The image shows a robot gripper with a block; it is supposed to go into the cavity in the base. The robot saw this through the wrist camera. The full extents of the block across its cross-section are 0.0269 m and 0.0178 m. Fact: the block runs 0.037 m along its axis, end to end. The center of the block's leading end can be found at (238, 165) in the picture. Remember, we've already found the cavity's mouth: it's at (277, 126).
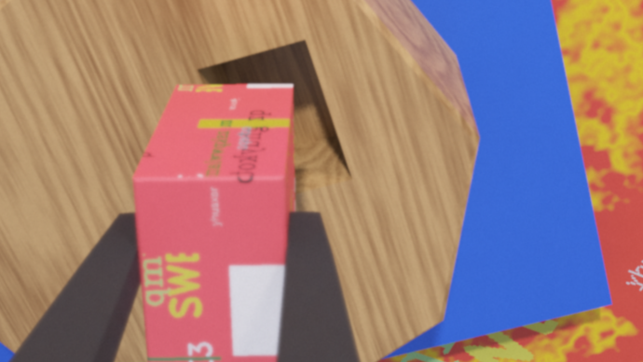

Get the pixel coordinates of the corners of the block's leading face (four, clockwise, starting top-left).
(176, 84), (292, 83), (296, 241), (186, 243)
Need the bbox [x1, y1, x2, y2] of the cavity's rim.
[197, 39, 352, 205]
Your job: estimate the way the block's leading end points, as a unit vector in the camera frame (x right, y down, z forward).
[-0.03, -0.33, 0.94]
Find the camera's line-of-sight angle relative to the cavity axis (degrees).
28
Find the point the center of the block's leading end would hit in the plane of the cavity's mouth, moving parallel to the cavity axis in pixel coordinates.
(245, 120)
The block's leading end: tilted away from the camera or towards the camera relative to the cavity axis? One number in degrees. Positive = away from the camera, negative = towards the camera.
9
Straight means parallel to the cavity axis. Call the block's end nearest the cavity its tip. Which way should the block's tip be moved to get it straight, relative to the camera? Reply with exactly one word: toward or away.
toward
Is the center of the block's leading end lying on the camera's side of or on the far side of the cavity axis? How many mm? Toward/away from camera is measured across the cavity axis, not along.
0 mm
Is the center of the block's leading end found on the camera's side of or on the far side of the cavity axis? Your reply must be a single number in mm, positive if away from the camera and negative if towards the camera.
0
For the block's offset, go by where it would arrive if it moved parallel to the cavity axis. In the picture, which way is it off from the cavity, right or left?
left
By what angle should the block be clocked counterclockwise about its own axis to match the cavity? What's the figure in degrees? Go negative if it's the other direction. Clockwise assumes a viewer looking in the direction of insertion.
16
